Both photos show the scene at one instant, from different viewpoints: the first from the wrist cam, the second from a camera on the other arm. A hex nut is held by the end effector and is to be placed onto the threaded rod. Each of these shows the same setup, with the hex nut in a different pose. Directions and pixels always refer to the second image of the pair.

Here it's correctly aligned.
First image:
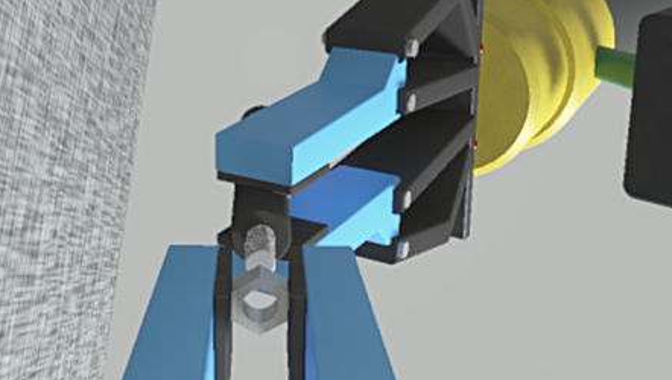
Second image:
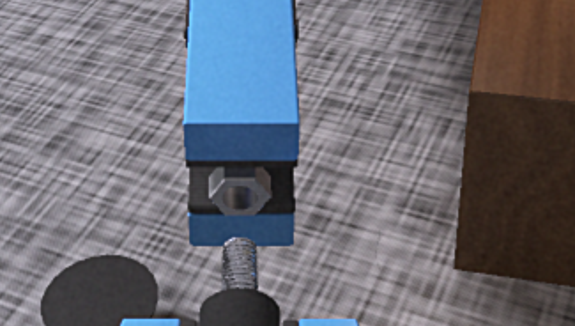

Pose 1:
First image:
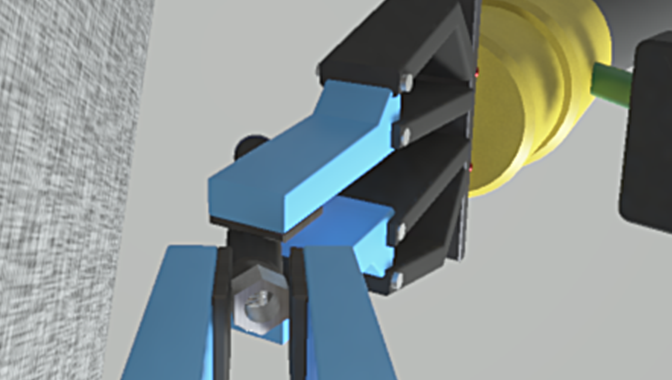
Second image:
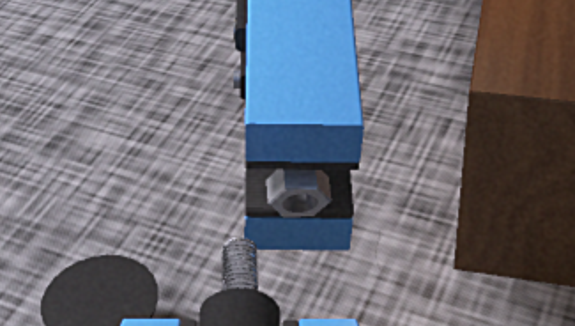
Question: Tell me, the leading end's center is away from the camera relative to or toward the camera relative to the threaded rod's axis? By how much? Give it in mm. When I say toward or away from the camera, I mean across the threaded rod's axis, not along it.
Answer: Toward, 1 mm
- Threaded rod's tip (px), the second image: (239, 247)
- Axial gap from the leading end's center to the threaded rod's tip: 9 mm

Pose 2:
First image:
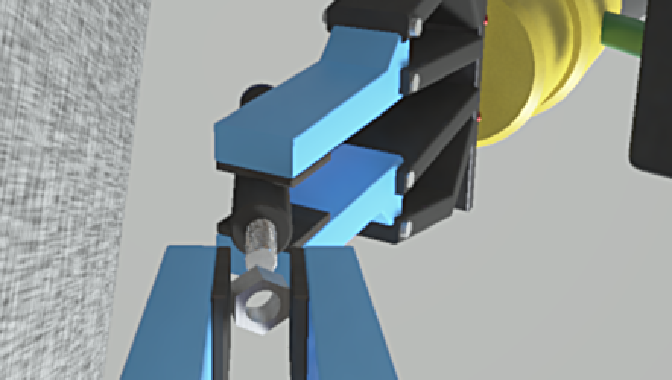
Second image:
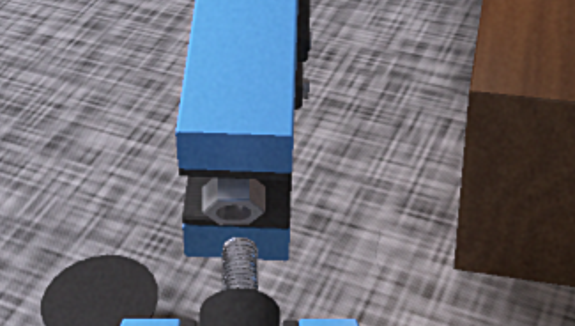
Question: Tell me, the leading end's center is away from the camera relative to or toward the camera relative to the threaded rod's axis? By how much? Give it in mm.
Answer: Away, 1 mm
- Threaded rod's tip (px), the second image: (239, 247)
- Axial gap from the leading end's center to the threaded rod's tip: 8 mm

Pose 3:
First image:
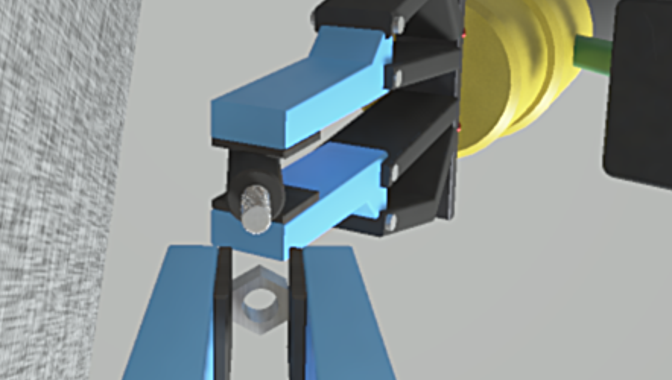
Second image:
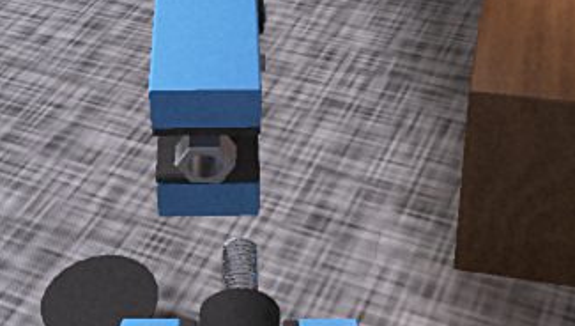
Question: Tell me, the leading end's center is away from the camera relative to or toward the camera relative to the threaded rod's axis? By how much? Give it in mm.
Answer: 0 mm
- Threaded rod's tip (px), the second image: (239, 247)
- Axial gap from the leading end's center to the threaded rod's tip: 19 mm

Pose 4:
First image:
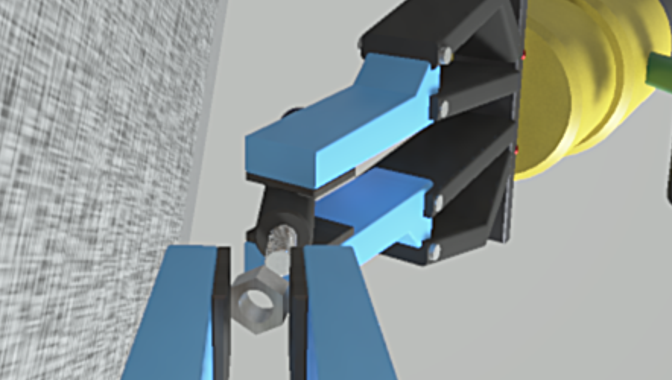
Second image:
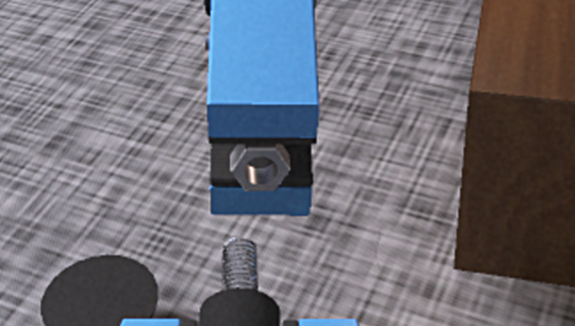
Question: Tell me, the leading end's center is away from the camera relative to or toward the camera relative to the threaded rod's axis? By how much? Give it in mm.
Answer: Away, 1 mm
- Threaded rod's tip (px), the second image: (239, 247)
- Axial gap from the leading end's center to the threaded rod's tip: 19 mm
